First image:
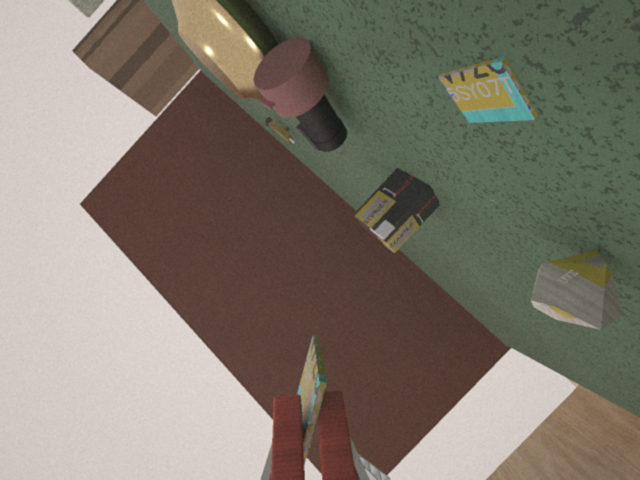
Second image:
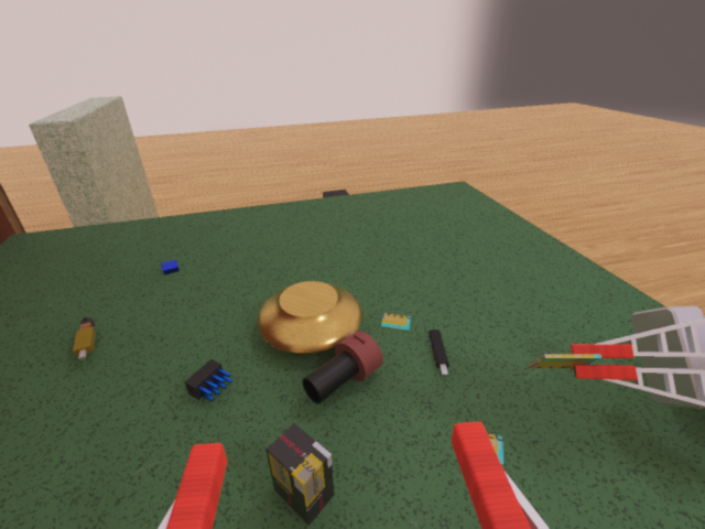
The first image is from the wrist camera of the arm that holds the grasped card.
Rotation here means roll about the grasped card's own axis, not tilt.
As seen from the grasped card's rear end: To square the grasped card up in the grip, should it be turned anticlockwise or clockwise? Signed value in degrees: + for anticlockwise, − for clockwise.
18
